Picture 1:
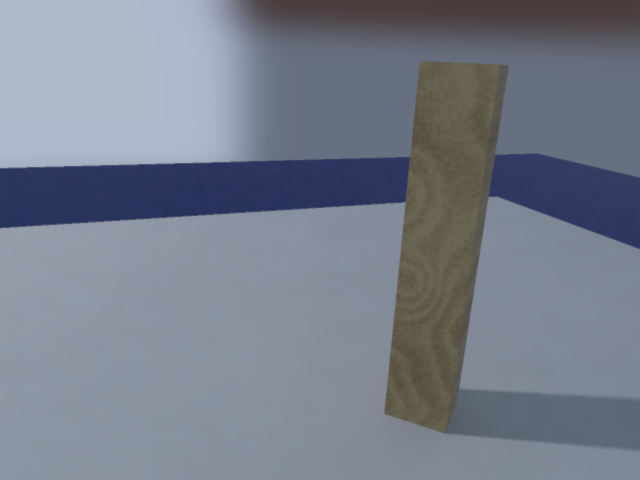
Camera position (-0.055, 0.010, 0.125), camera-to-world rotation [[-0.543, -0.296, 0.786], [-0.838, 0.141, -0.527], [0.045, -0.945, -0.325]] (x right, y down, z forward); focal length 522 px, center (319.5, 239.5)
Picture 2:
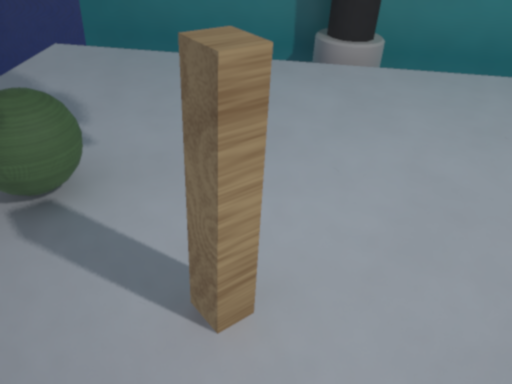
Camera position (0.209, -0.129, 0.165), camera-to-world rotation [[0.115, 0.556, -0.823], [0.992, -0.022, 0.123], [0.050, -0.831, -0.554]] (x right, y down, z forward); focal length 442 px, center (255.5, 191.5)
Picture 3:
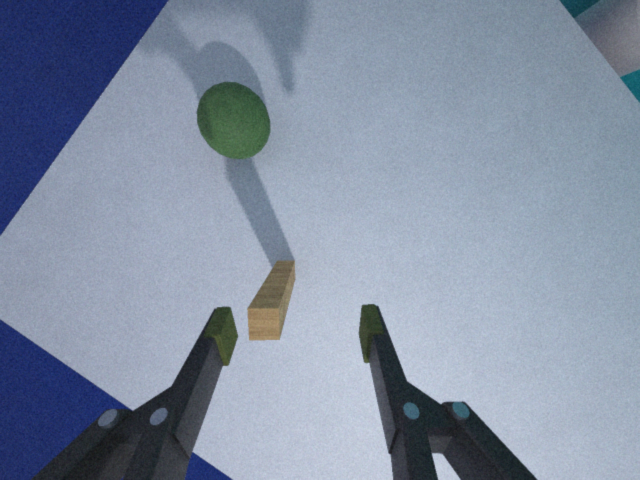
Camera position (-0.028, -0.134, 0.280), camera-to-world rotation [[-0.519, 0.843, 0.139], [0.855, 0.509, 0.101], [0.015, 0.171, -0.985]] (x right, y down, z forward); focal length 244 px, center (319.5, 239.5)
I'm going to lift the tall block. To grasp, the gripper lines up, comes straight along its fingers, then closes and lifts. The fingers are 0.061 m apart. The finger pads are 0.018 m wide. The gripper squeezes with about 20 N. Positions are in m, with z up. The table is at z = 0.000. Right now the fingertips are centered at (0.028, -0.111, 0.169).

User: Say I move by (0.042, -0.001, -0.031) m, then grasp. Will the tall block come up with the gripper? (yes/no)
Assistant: no
